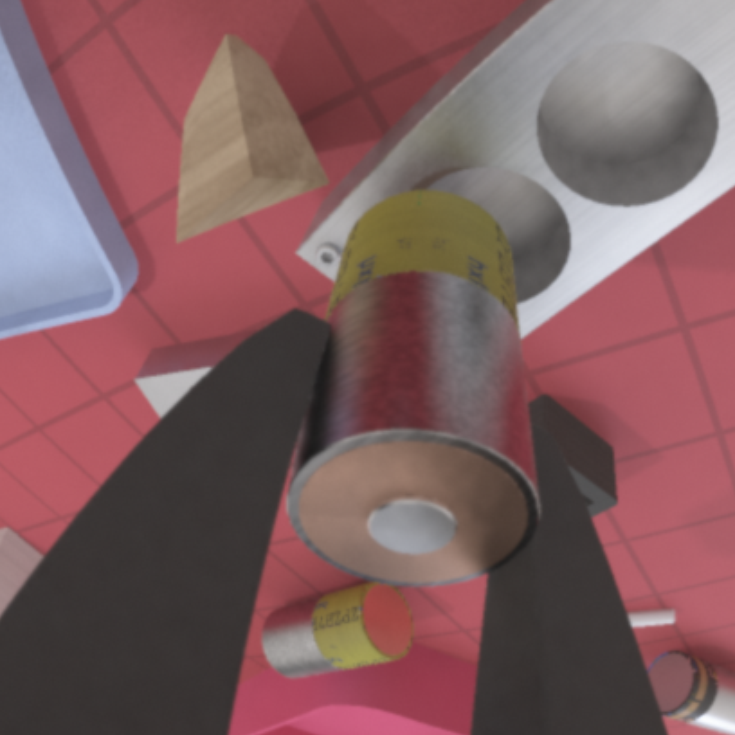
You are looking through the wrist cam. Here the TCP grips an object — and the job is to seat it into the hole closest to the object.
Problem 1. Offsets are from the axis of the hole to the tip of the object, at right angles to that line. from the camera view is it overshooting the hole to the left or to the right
to the left
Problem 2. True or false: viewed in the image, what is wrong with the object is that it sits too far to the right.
False
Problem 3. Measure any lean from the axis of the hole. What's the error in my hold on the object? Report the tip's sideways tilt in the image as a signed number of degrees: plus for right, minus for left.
-5°
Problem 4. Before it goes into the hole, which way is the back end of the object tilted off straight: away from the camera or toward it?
The back end is tilted 3° toward the camera.
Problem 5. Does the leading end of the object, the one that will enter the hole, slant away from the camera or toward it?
away
